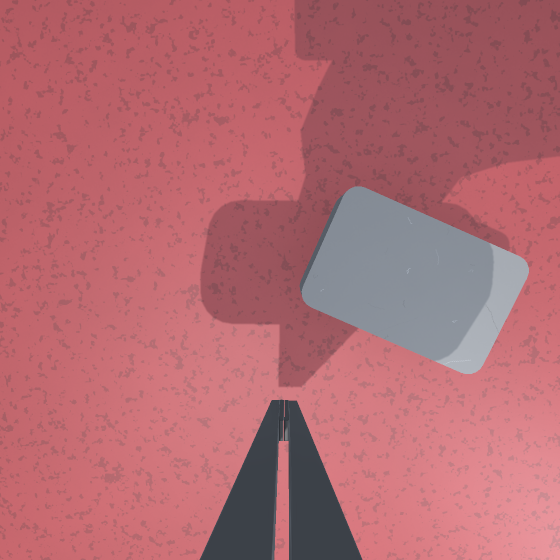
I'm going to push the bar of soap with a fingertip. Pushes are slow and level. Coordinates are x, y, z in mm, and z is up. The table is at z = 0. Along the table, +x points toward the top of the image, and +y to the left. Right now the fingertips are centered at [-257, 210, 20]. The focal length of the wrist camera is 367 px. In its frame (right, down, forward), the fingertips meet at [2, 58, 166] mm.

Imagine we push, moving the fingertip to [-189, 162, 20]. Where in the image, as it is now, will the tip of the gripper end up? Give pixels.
[395, 258]

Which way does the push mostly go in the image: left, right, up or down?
up

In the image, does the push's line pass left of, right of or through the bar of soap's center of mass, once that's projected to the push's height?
Left of it

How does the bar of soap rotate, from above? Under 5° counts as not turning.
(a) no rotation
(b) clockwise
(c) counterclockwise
b

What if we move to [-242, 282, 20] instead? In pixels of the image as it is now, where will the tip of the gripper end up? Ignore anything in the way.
[125, 376]

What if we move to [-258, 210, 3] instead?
[284, 396]

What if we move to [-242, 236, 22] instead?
[224, 378]

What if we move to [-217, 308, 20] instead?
[65, 320]

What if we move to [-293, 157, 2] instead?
[390, 462]

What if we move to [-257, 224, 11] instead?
[254, 400]
